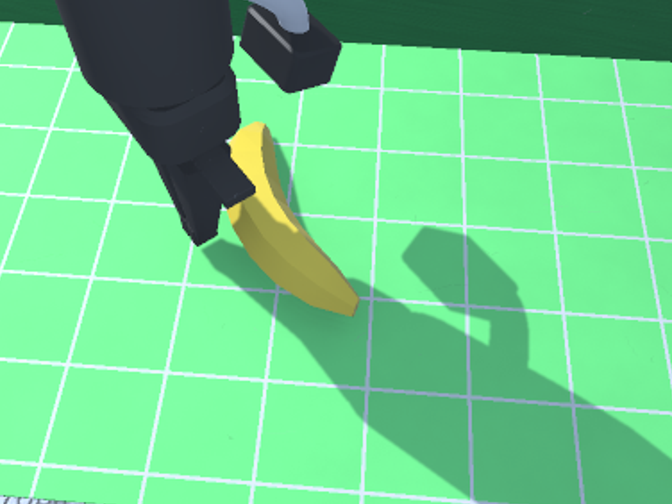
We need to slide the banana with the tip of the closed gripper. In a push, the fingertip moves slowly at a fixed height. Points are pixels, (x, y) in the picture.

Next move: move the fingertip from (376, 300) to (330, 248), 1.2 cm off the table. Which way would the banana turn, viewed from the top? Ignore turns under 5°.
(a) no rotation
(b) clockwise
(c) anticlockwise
a
